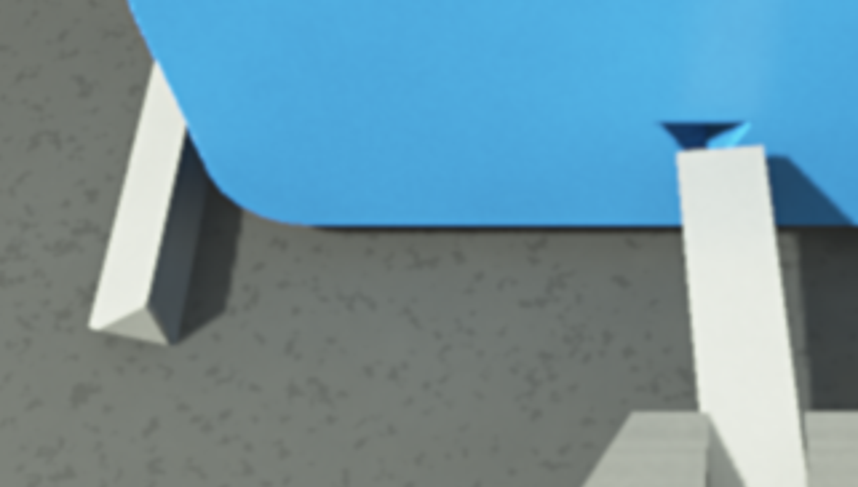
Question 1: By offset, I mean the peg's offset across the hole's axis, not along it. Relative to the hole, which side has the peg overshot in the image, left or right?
Right
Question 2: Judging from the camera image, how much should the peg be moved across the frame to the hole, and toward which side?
1.8 mm toward the left
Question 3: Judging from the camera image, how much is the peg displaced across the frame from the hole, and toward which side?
1.8 mm toward the right
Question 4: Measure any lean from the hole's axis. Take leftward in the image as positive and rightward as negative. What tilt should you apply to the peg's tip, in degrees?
-6°
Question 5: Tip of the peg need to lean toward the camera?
No
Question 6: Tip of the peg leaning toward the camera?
Yes
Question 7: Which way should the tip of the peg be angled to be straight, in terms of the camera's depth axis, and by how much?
Away from the camera, 4°
